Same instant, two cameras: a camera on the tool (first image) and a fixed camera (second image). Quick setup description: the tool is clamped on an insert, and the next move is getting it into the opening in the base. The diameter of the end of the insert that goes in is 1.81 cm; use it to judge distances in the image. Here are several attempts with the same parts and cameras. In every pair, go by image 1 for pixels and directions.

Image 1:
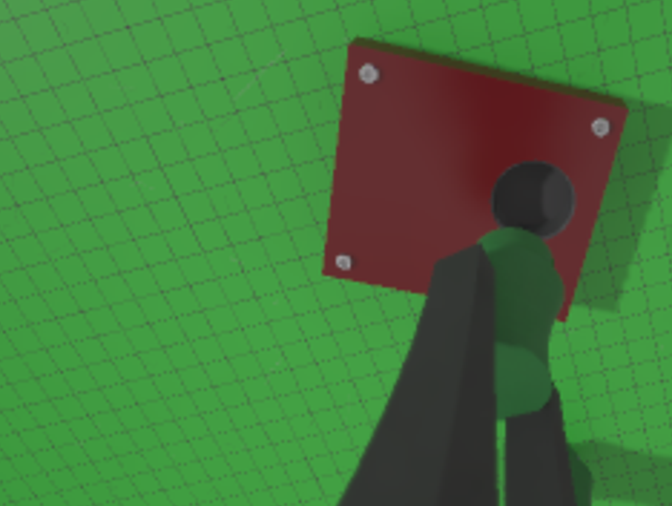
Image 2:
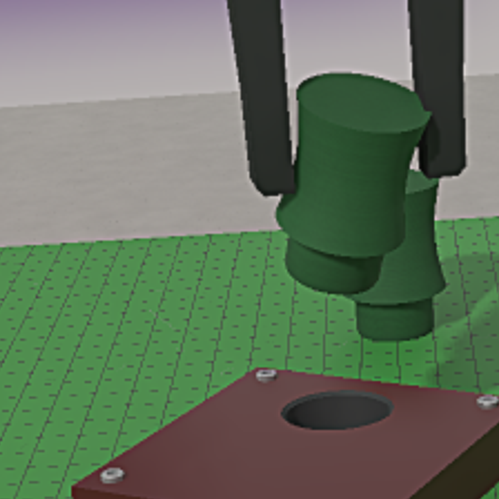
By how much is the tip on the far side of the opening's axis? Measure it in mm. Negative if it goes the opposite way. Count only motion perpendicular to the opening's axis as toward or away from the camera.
2.1

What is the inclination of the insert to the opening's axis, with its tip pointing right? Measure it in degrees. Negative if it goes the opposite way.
10
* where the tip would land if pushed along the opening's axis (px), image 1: (512, 211)

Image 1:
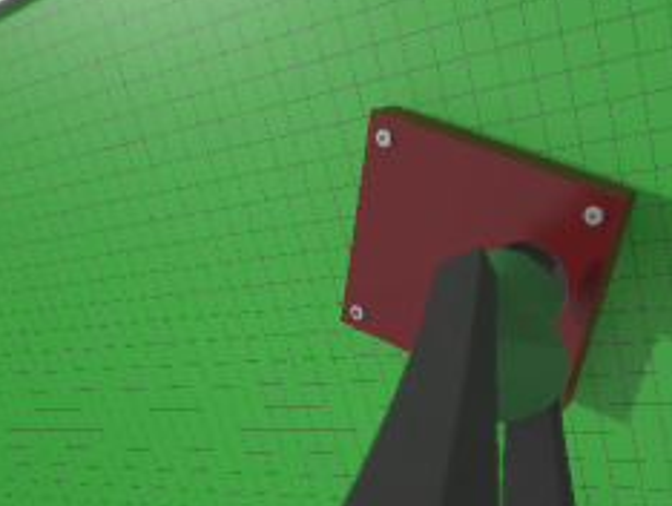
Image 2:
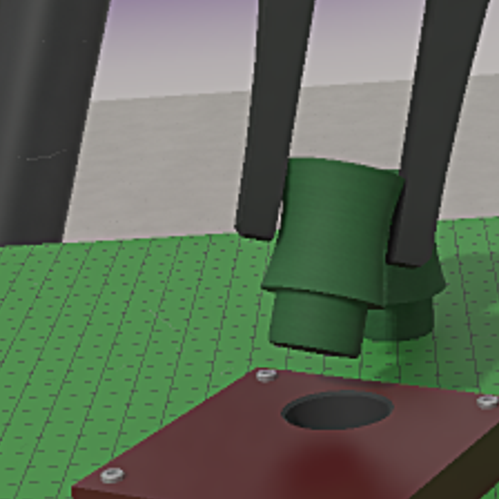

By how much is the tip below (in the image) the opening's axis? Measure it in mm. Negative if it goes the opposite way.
-3.8

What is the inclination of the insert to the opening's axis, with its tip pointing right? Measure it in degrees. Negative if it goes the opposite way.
-25
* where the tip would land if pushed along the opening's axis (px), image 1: (525, 269)

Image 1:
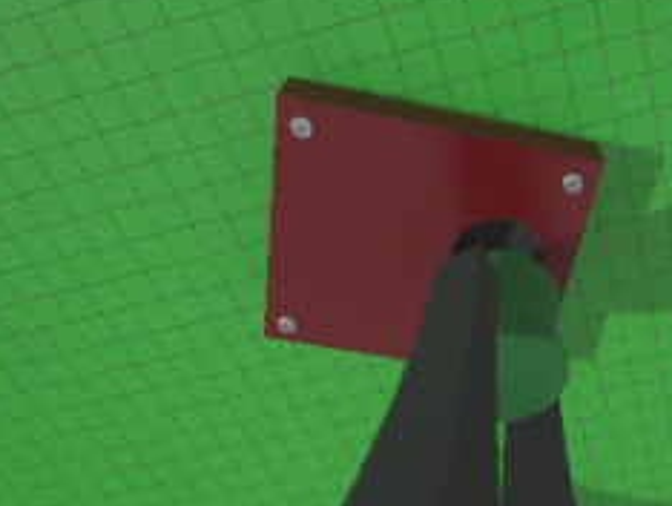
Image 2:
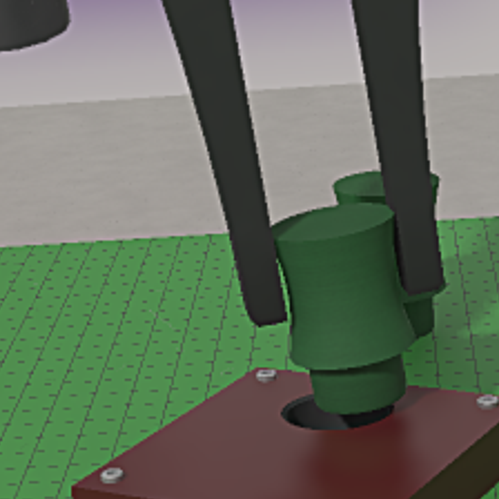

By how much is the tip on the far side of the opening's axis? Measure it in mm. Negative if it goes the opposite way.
4.6

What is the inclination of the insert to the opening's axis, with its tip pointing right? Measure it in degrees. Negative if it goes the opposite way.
1
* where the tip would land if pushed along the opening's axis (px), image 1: (503, 279)

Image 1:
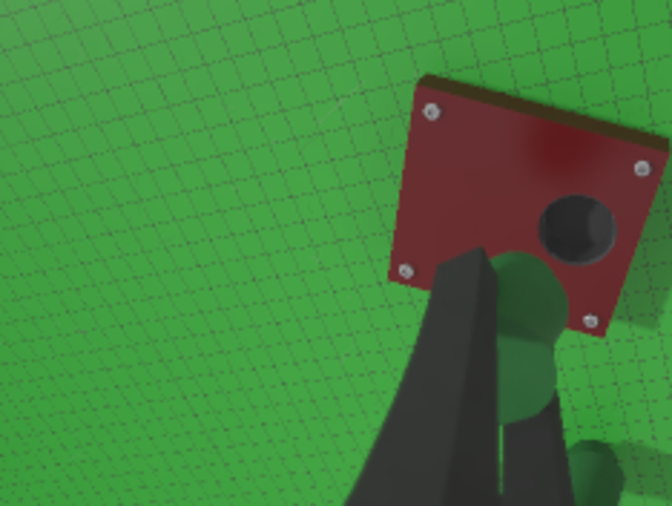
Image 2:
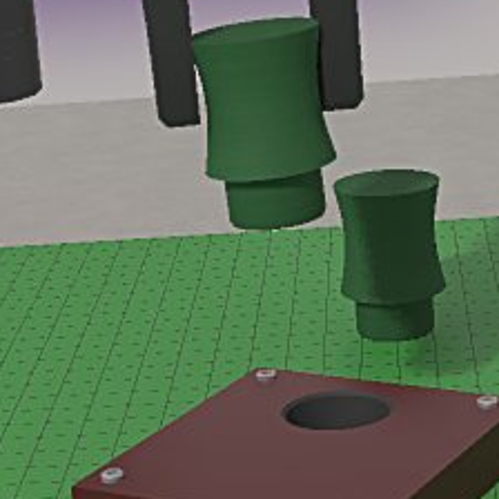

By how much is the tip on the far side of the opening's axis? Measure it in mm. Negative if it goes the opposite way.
-3.6
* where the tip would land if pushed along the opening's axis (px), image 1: (540, 210)
